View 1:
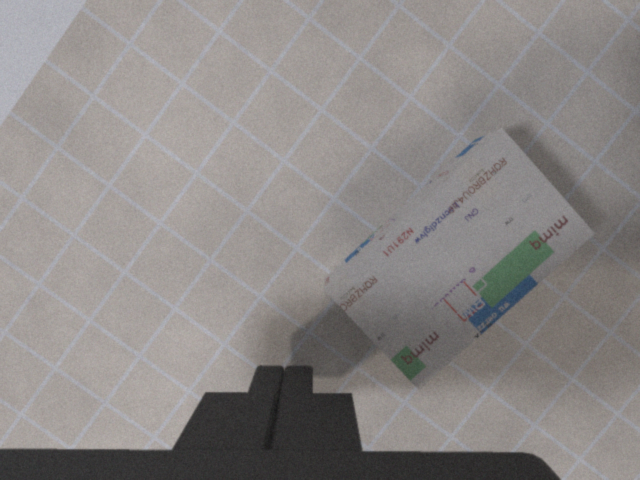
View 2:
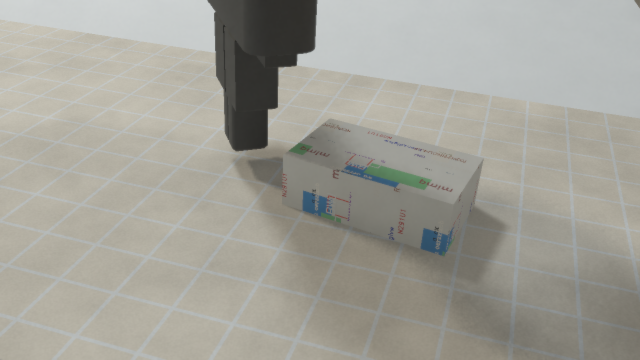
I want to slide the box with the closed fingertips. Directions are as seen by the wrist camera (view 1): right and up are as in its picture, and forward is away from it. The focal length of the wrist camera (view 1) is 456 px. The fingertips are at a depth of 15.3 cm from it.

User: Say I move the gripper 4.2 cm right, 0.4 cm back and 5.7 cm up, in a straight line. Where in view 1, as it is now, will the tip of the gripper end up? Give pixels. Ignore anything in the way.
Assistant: (413, 215)

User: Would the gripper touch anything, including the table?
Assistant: Yes

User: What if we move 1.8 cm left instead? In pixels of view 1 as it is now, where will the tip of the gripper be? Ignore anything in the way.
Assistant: (230, 386)
